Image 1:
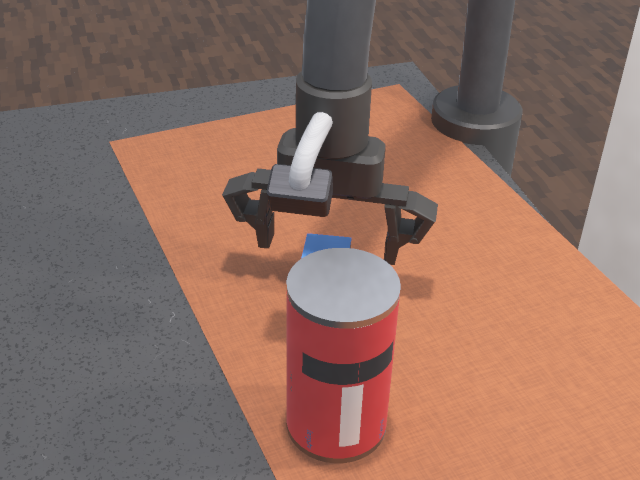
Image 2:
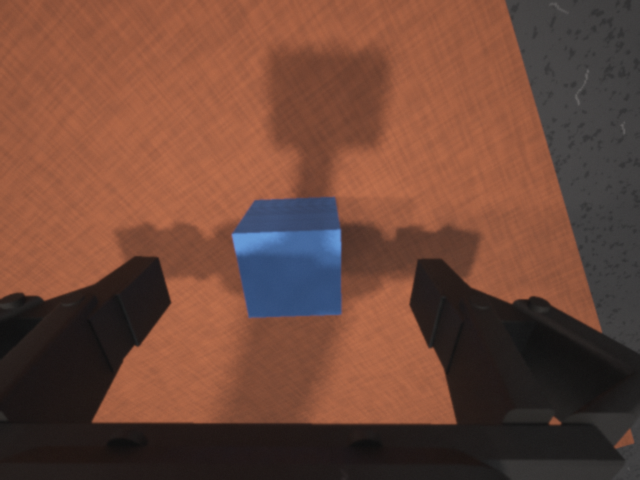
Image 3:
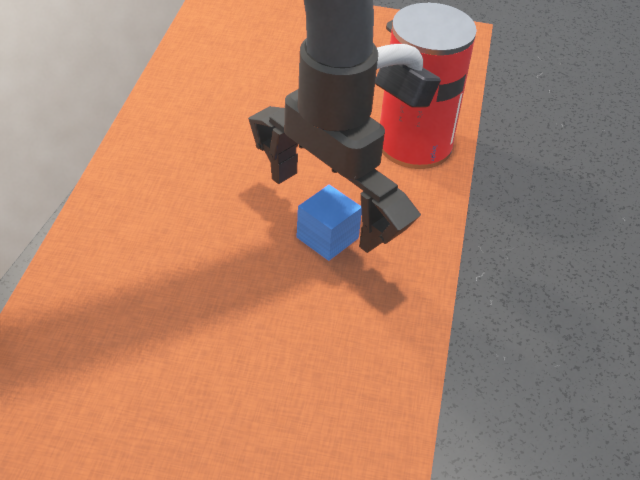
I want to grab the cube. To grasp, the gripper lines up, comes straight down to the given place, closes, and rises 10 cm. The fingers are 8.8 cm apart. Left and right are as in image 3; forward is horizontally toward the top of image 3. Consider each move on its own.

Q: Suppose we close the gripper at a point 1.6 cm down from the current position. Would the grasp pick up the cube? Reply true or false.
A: true

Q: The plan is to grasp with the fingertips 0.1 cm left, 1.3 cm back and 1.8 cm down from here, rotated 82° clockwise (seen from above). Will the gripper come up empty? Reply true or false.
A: false

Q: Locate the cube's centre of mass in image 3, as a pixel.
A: [328, 222]
